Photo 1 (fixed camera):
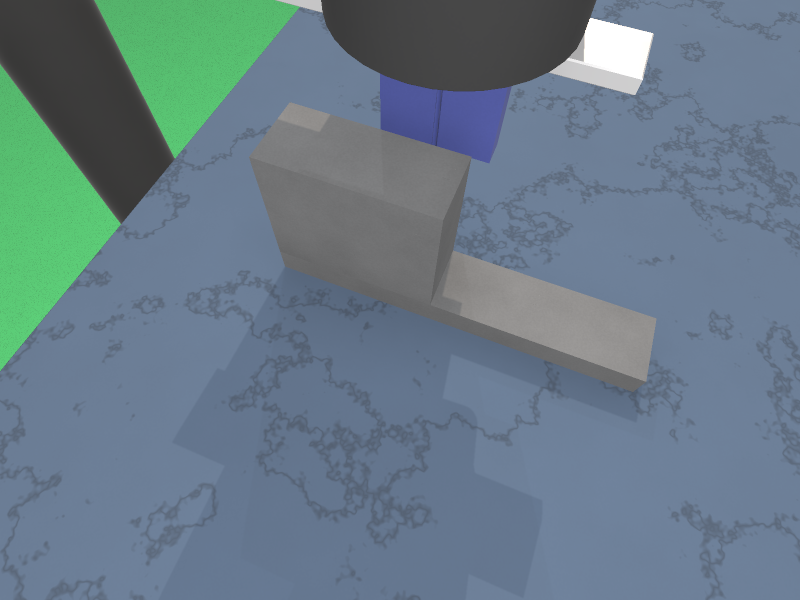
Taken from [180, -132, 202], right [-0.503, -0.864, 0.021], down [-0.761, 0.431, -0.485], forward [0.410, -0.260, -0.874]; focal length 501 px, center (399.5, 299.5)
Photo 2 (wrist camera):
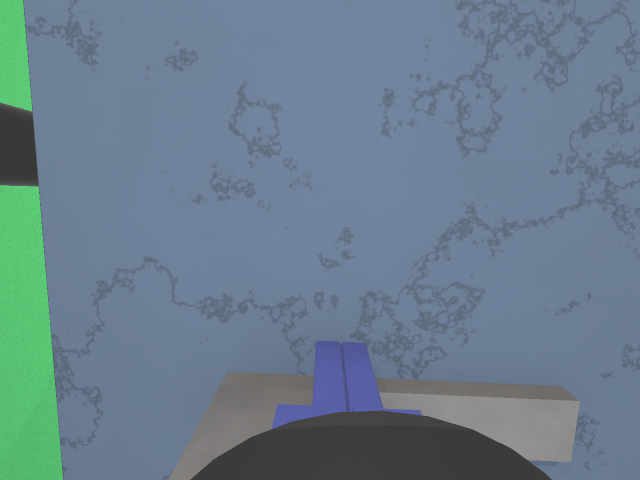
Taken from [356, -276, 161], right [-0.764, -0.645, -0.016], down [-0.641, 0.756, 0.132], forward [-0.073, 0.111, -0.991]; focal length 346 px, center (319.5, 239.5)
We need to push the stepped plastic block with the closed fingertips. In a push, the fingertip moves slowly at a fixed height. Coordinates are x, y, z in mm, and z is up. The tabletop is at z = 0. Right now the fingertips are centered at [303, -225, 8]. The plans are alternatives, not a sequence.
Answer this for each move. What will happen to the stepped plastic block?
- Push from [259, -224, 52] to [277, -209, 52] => It slides along with almost no turn.
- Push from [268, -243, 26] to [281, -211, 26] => It slides along with almost no turn.
